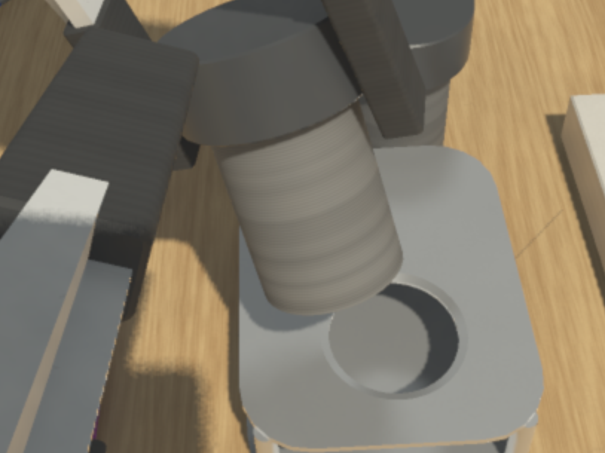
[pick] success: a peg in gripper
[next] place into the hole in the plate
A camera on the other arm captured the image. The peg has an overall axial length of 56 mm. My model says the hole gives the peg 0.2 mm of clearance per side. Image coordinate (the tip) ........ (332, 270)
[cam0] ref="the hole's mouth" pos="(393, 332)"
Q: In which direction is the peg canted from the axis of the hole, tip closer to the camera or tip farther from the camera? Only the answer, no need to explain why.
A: closer
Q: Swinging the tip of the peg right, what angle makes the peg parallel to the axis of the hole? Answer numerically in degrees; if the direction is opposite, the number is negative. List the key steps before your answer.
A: Tip at (332, 270)
50 mm back along its center line: (261, 50)
If it were straight, that would be at (329, 95)
The difference has a component of 75.7 px left
At about 5.6 px/mm, that's 75.7 / 5.6 = 13.5 mm
Its back end leans asin(13.5 / 50) = 16° that way, so its tip points right
Answer: -16
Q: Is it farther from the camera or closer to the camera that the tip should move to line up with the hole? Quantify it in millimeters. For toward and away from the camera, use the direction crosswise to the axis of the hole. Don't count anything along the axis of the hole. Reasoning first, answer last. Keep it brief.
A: Tip at (332, 270), hole at (393, 332)
Gap along the axis ≈ 29.6 mm
Pushed straight in, it lands at (334, 346)
Its miss has a component of 16.6 px closer to the camera
Scale that way ≈ 3.76 px/mm
Offset = 16.6 / 3.76 = 4.4 mm
Answer: farther, 4.4 mm
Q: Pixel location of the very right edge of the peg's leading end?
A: (403, 256)
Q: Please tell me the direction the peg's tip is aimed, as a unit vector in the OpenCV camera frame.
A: [0.29, 0.88, 0.38]
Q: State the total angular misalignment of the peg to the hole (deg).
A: 26°
